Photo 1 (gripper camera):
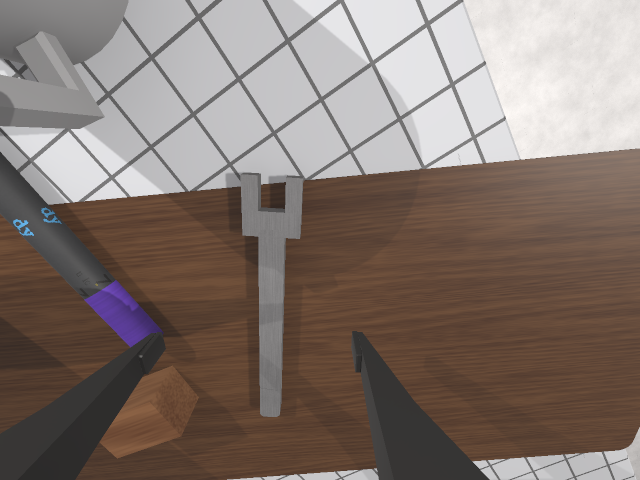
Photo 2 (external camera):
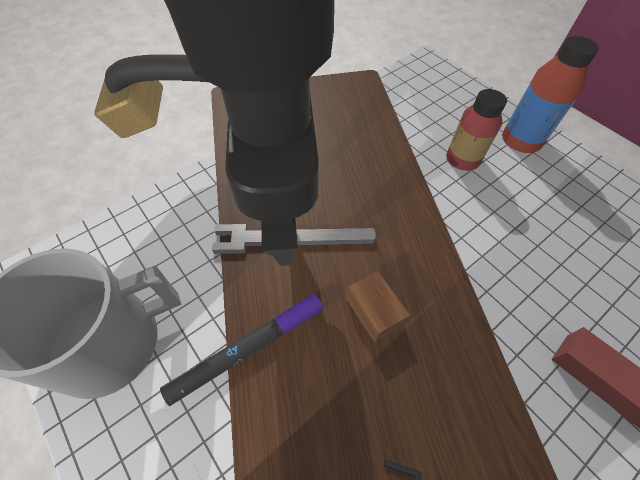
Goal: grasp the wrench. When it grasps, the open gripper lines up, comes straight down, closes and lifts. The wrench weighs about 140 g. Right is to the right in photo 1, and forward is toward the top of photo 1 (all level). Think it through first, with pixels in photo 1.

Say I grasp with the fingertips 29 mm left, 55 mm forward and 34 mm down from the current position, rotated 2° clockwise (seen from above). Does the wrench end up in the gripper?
Open fingertips: [117, 201] and [289, 207]
Their height above the table: 2 mm
Way in: a finger hits the wrench at [289, 212].
Answer: No
